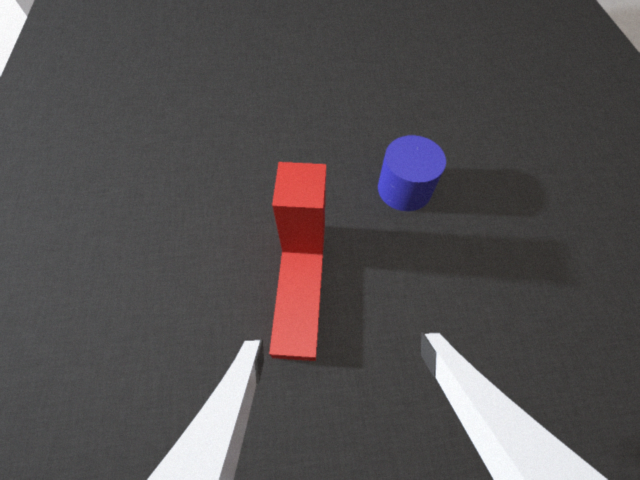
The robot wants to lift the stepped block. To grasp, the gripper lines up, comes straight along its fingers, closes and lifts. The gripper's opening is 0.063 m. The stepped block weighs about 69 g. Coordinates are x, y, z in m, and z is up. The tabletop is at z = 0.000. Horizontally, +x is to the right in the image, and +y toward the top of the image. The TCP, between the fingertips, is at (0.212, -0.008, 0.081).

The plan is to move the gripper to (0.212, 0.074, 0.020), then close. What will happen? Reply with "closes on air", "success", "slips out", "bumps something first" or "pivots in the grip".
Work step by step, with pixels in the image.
Open fingertips: (285, 240) and (382, 236)
Their height above the table: 0.020 m
Way in: a finger hits the stepped block at (283, 237).
Answer: bumps something first

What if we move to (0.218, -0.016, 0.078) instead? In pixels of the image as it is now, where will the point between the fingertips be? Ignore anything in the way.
(359, 366)

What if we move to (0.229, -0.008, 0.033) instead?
(371, 366)

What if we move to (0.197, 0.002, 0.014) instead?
(310, 353)

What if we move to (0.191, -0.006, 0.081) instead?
(292, 340)
